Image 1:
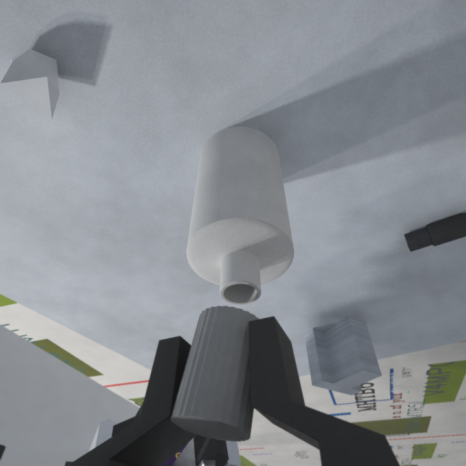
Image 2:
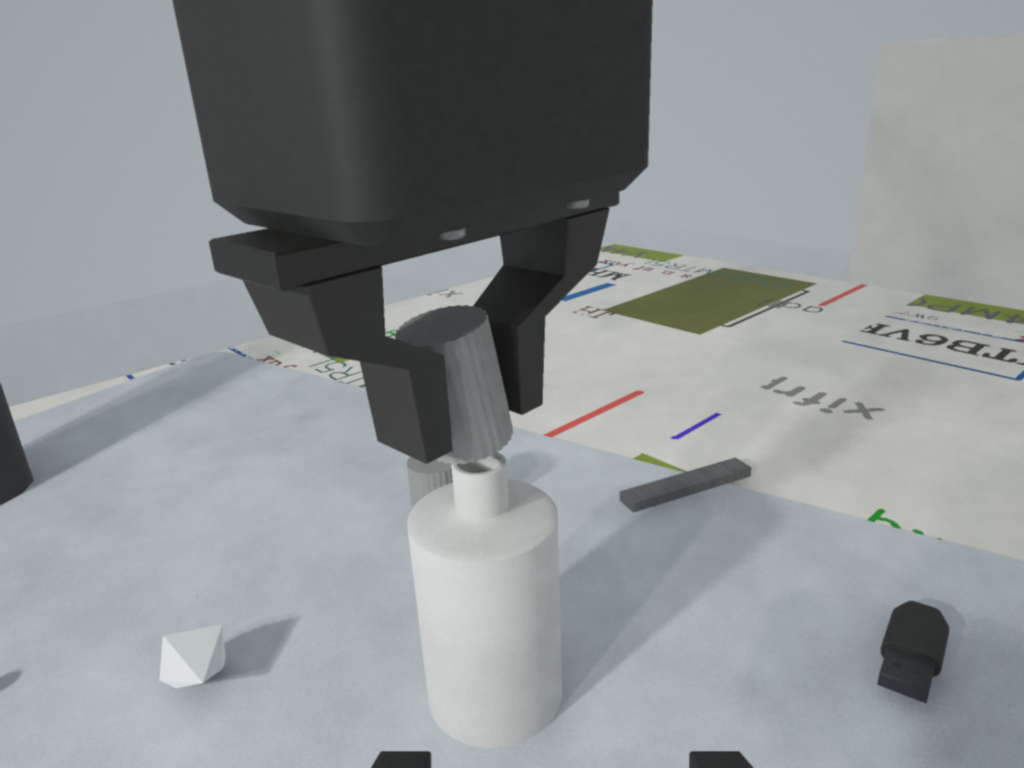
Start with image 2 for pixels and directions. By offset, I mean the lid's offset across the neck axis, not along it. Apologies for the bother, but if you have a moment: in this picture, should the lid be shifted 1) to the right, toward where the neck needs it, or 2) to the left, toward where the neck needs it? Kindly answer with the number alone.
1

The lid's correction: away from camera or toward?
Away from the camera.

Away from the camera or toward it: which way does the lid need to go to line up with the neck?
away

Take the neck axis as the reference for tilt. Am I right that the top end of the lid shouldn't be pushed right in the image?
No

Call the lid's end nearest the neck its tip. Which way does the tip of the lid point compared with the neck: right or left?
Right

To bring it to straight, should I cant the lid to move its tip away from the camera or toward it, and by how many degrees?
Tip toward the camera, 5°

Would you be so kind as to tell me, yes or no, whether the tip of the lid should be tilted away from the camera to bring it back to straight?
No

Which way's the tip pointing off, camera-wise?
Away from the camera.
